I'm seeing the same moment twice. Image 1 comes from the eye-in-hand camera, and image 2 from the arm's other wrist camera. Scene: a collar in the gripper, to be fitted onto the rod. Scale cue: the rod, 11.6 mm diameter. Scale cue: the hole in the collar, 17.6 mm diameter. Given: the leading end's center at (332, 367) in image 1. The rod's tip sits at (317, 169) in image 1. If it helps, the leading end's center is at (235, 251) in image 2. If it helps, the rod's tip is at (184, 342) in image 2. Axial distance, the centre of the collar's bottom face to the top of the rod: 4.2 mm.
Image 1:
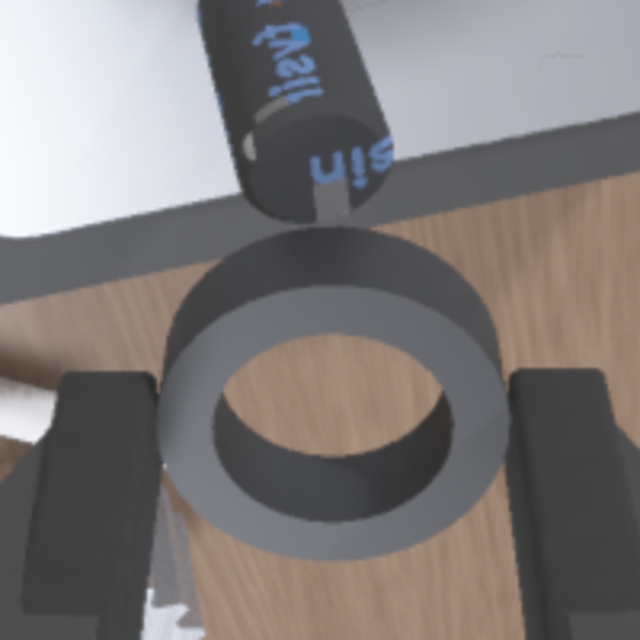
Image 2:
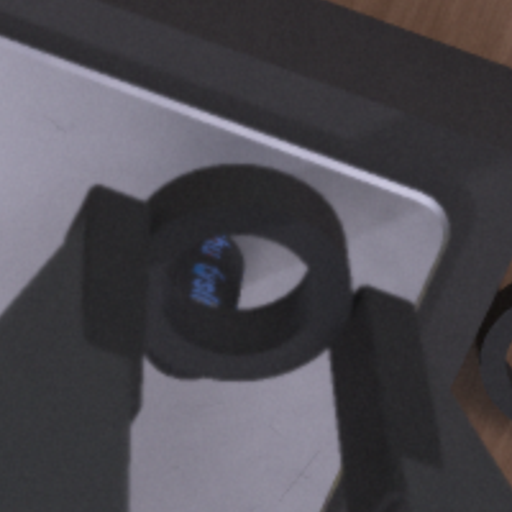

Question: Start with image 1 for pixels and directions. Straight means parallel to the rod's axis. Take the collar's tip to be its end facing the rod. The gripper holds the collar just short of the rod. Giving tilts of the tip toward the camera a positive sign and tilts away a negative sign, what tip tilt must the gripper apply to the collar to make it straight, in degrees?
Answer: +12°
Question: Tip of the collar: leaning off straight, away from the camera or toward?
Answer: Away
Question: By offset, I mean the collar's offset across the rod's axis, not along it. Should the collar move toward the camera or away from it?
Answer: toward
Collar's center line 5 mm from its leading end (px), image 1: (332, 407)
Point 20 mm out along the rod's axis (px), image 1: (378, 366)
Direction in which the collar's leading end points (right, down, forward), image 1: [0.03, -0.56, 0.83]
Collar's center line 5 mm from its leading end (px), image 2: (236, 279)
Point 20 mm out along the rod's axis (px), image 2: (162, 432)
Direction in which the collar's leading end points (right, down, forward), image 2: [0.05, -0.50, 0.86]
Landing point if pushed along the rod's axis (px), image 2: (238, 236)
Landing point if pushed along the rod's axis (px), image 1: (322, 329)
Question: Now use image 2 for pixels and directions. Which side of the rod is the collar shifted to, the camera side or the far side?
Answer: The camera side, 16 mm.
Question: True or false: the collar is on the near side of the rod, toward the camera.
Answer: True
